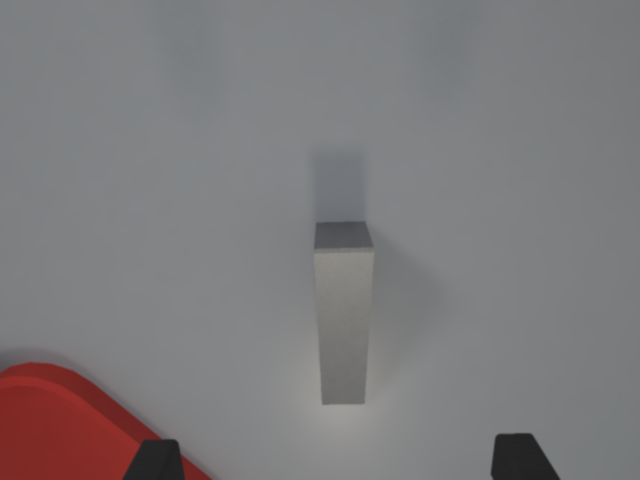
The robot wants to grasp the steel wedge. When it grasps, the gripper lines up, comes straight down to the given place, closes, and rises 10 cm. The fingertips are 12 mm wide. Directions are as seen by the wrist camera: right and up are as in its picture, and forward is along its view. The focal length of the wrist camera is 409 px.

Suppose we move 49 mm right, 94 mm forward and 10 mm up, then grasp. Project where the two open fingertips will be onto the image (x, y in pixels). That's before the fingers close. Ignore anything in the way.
(343, 339) and (510, 335)

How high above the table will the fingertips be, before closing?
12 mm

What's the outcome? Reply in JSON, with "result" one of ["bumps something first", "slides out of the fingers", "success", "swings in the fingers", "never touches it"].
{"result": "bumps something first"}
